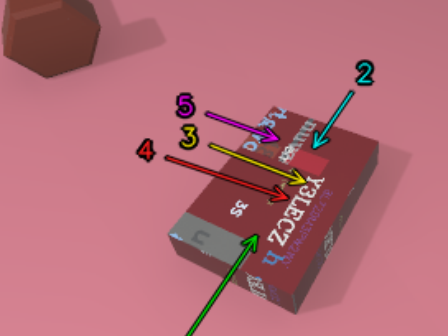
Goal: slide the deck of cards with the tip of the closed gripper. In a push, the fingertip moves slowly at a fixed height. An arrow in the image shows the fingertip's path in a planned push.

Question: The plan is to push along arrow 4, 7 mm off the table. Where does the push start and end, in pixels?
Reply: From [167, 157] to [286, 197]

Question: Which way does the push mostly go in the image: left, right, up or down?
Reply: right

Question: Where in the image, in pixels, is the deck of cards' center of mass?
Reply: [283, 195]

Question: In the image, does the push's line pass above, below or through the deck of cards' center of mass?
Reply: Through it

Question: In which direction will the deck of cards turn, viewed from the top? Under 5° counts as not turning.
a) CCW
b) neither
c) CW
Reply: b
